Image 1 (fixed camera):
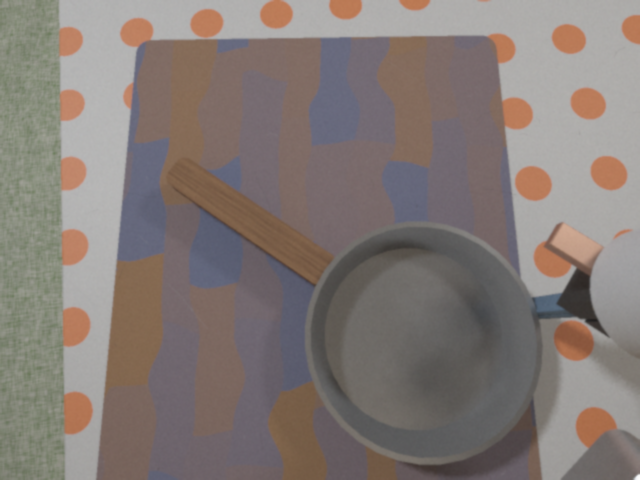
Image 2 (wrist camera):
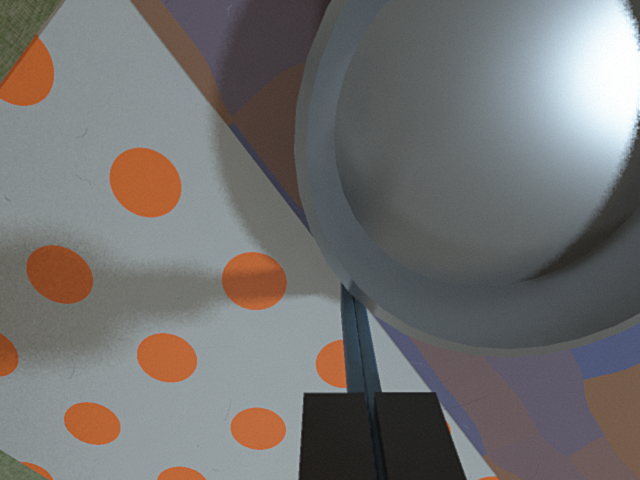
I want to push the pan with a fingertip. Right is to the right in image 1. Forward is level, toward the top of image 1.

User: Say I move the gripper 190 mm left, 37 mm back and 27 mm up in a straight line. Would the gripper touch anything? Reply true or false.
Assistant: true
